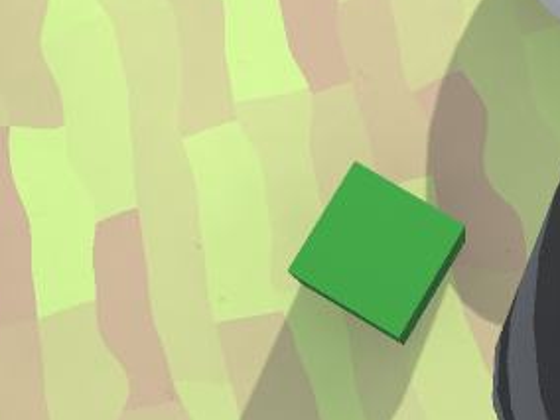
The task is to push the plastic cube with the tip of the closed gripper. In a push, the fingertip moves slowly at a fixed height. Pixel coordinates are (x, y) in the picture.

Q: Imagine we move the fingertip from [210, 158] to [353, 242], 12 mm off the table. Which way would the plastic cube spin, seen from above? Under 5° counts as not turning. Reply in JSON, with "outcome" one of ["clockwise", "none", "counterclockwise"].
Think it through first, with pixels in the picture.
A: In the picture, it goes mostly right.
The center of mass is at [380, 255].
The push's line passes through the center of mass.
Pushing right, through the center of mass, slides it with almost no turn.
Answer: {"outcome": "none"}
